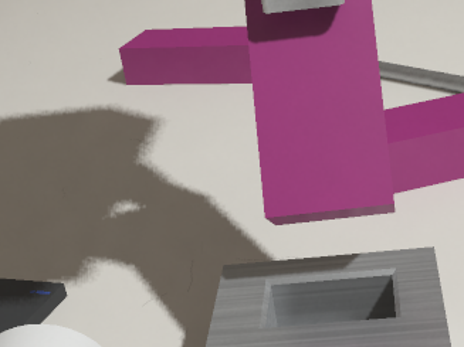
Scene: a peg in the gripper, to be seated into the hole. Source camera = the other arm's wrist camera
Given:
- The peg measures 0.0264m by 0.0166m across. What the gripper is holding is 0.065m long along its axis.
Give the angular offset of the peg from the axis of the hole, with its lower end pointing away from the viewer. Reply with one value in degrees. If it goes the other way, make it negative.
-34

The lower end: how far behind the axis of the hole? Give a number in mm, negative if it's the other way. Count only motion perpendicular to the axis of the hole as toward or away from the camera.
8.7

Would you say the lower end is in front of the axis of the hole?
No
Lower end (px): (332, 215)
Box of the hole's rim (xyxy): [264, 270, 395, 325]
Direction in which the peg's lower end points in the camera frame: [0.10, 0.99, -0.13]

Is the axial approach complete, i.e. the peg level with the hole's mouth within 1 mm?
No
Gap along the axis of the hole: 14.7 mm
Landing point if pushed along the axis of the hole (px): (339, 274)
